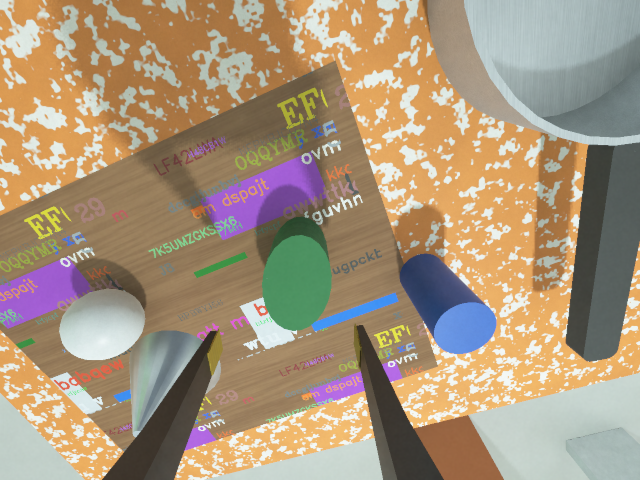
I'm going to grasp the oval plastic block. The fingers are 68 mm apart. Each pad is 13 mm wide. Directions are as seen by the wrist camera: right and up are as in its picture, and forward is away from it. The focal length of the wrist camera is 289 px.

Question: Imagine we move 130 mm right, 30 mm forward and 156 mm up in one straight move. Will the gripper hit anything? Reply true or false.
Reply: true

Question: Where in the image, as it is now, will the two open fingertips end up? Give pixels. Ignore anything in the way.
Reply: (449, 69) and (557, 67)

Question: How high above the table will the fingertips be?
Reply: -7 mm

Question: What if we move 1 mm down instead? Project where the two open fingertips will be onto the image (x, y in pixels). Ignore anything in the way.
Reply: (221, 340) and (353, 335)

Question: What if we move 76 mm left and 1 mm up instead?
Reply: (72, 336) and (206, 331)

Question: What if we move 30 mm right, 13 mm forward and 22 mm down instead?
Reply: (283, 371) and (404, 366)

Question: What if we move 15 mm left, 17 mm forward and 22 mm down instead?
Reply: (204, 367) and (323, 362)

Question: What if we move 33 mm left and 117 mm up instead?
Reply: (157, 109) and (291, 107)

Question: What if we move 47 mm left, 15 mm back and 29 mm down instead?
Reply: (109, 413) and (257, 406)

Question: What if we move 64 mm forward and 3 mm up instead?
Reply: (251, 304) and (343, 301)
